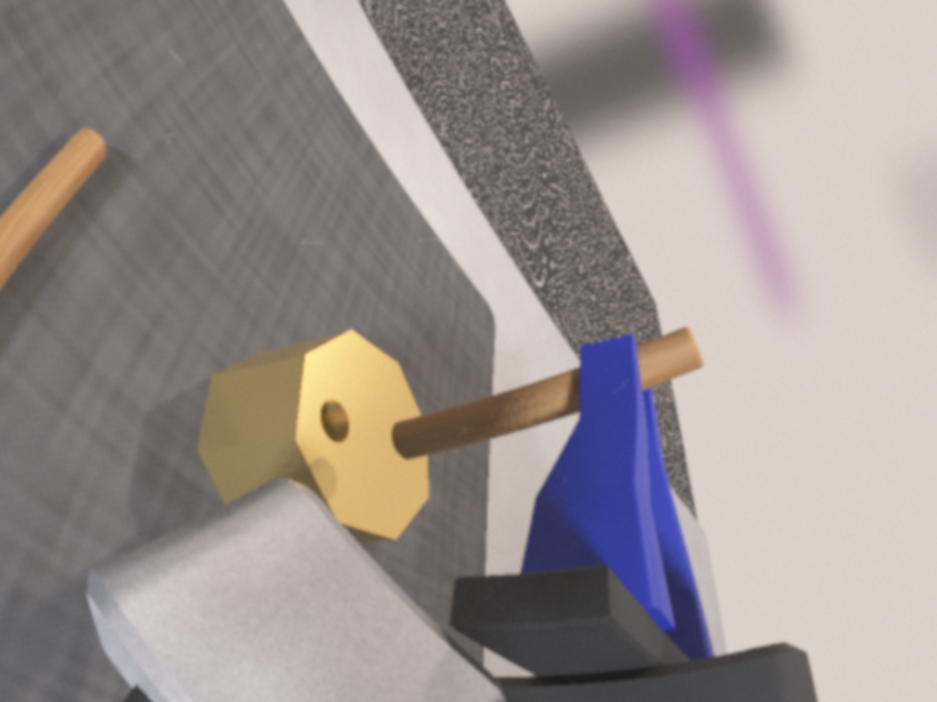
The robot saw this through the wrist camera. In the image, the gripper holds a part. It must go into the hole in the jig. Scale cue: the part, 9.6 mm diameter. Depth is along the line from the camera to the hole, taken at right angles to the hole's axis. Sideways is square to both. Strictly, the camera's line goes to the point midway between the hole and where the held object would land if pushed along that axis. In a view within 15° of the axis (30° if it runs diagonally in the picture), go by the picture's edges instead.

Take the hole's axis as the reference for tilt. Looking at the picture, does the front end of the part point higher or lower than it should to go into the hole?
lower
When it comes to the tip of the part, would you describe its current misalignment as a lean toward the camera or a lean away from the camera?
Toward
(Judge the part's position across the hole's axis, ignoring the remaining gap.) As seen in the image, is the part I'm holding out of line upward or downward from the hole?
downward
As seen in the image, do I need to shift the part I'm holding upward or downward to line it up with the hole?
upward
